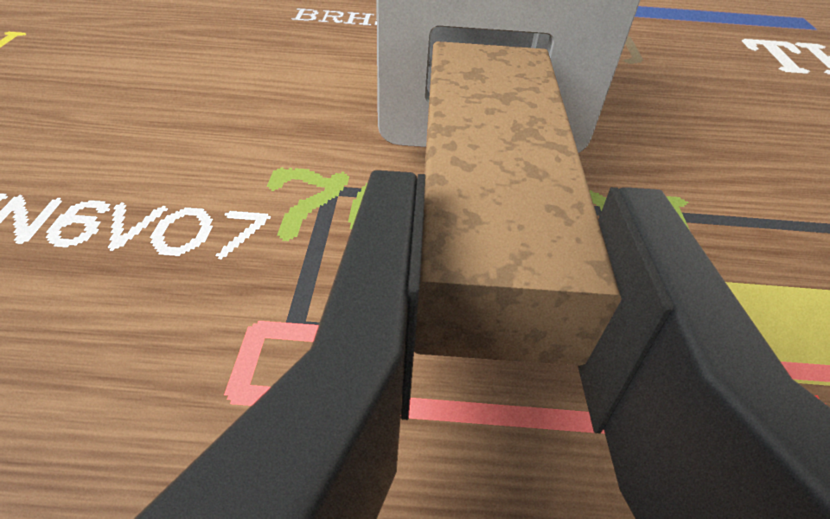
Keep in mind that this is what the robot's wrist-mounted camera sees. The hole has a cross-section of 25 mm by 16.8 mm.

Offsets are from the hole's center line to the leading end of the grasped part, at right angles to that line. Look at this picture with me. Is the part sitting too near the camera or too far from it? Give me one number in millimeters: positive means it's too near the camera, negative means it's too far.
-1 mm
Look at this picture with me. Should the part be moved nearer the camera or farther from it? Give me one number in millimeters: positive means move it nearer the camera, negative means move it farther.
+1 mm
